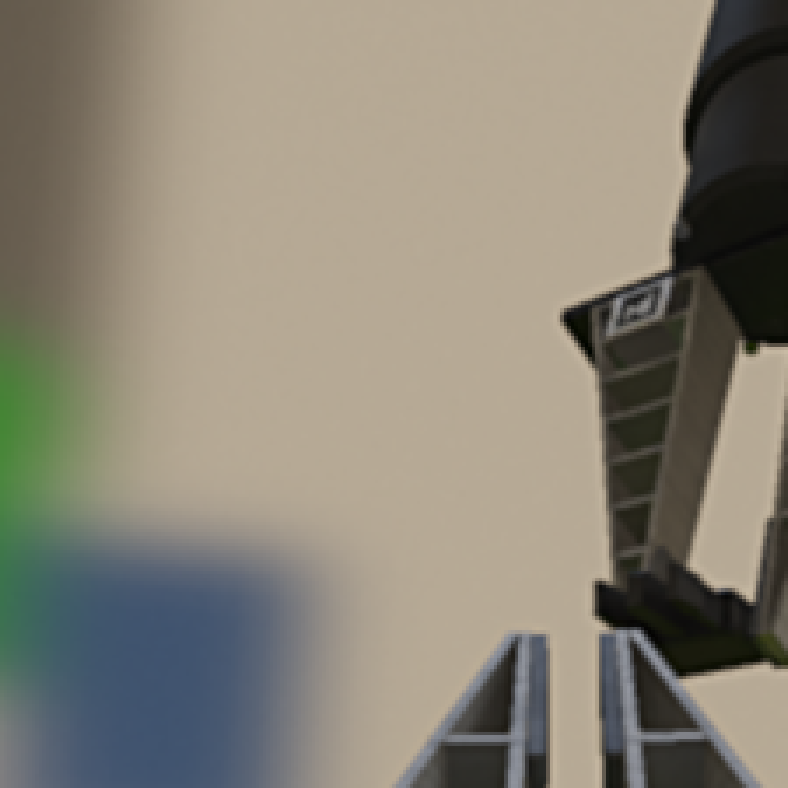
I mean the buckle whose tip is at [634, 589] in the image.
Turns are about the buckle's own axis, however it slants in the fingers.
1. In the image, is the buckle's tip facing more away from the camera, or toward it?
Toward
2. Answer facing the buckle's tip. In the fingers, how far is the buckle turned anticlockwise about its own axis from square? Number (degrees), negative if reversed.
0
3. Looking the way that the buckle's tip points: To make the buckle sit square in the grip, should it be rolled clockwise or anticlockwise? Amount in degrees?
0°
